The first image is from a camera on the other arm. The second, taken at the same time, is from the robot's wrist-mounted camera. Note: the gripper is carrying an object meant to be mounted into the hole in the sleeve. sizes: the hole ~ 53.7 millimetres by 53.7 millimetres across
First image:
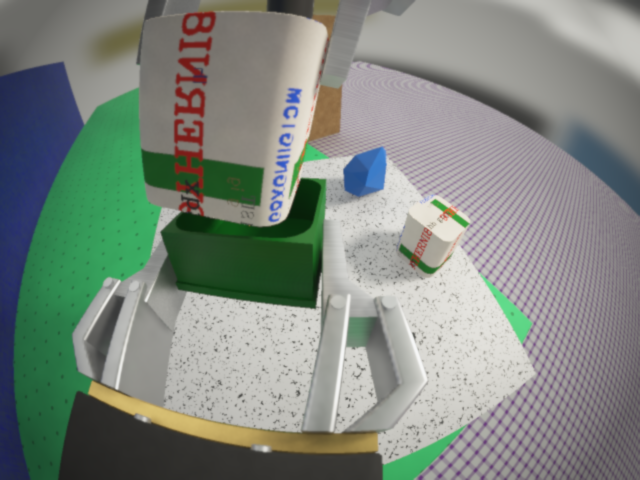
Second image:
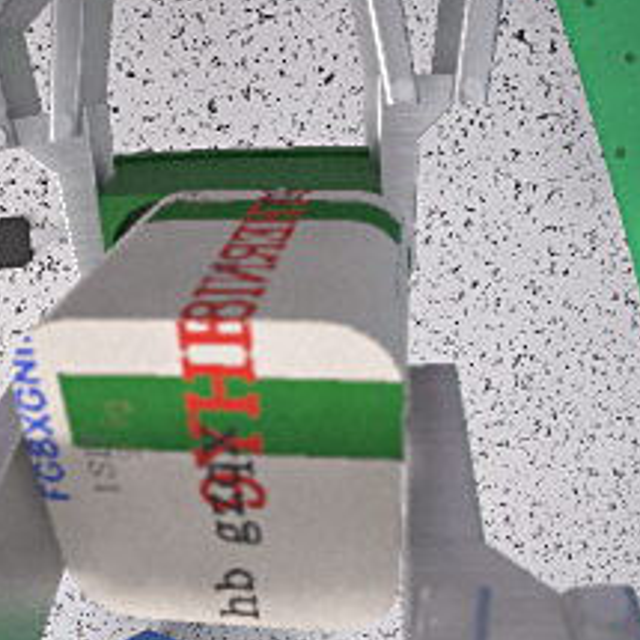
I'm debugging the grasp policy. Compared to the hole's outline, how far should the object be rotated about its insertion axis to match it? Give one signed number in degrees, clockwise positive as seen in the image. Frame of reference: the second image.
2°
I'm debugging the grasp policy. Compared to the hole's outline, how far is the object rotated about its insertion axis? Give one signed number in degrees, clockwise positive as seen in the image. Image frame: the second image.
-2°
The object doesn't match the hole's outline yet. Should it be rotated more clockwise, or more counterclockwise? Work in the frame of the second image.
It should be rotated more clockwise.
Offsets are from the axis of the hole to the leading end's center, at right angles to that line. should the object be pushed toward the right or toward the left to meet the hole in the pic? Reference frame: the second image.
toward the left
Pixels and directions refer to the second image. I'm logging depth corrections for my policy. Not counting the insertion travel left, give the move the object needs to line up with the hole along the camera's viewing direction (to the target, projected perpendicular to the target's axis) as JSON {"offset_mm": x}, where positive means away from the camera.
{"offset_mm": 5.4}
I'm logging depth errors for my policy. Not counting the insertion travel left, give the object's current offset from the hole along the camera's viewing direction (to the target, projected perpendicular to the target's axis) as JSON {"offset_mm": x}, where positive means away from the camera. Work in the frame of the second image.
{"offset_mm": -5.4}
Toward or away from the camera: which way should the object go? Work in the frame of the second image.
Away from the camera
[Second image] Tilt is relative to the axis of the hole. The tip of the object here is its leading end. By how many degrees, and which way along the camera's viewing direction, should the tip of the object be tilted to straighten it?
2° toward the camera
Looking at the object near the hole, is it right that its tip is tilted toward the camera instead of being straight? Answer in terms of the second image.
No
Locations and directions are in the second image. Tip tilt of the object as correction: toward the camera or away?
As correction, the tip should be tilted 2° toward the camera.
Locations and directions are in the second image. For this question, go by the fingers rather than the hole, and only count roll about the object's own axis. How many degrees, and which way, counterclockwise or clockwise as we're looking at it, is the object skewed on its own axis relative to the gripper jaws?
4 degrees clockwise
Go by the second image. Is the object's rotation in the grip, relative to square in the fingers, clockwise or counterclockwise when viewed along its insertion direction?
Clockwise
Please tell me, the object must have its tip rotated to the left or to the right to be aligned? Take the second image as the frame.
To the left.
